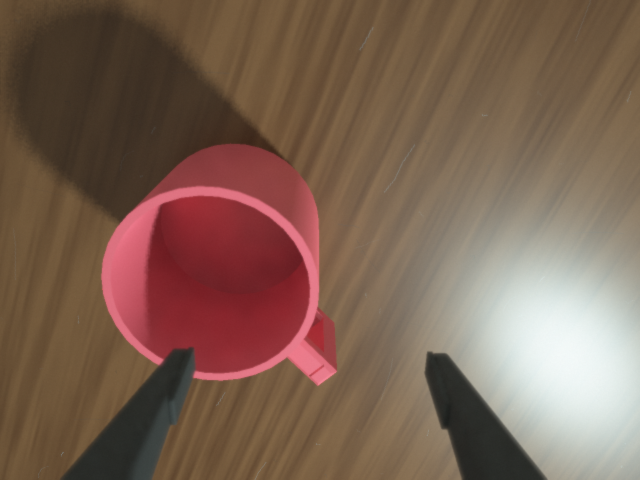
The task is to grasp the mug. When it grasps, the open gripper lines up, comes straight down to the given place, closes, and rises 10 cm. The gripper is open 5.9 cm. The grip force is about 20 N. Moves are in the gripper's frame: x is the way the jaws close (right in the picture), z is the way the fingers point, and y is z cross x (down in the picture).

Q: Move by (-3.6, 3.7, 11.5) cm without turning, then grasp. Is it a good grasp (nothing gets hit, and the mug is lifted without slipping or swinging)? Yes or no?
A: No

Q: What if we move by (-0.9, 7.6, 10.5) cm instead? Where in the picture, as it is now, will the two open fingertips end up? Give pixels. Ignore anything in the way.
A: (232, 365) and (352, 367)

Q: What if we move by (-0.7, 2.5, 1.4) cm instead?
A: (186, 401) and (384, 404)
